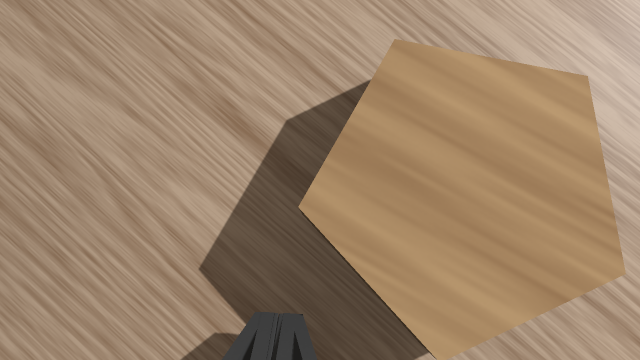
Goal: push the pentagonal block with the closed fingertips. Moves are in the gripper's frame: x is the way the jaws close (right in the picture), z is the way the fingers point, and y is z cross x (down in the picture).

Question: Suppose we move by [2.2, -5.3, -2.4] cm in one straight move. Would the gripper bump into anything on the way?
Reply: No
